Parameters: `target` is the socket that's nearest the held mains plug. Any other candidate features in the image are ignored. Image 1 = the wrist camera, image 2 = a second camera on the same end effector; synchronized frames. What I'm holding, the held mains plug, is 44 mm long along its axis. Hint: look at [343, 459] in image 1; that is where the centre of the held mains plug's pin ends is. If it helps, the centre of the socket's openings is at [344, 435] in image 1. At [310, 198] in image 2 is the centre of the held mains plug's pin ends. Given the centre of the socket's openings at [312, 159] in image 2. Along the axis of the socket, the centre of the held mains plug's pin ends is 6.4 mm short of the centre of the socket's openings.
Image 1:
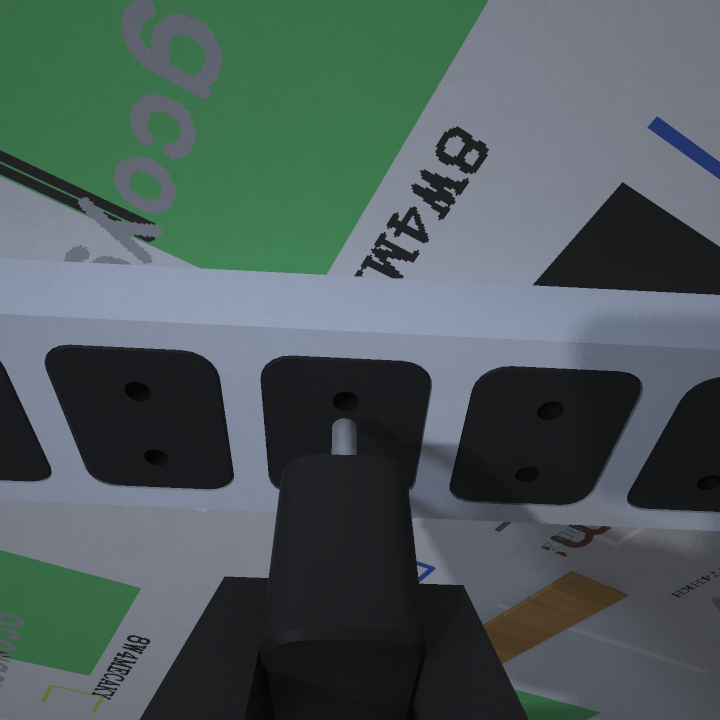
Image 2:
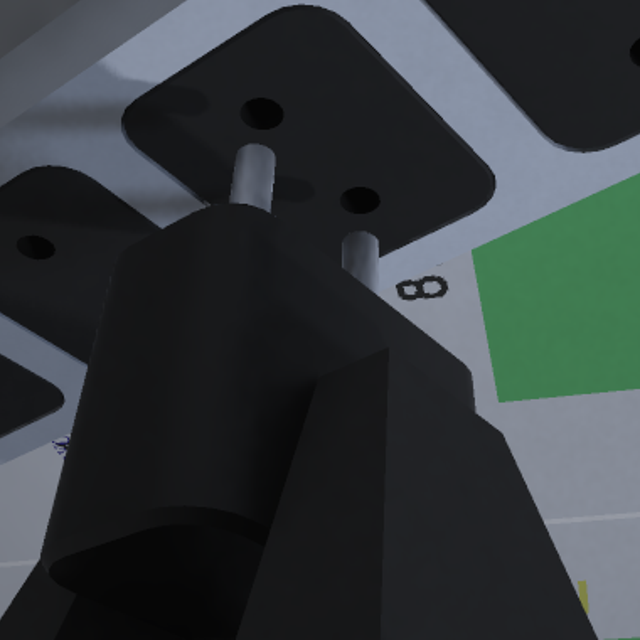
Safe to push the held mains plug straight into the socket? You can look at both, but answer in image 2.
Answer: Yes. It's lined up and straight, so slide it straight in.
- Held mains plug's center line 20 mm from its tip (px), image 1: [342, 550]
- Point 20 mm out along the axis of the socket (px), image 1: [339, 518]
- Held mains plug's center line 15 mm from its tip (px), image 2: [304, 311]
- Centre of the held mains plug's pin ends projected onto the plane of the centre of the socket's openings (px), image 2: [311, 158]
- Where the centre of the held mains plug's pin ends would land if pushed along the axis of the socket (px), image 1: [344, 435]
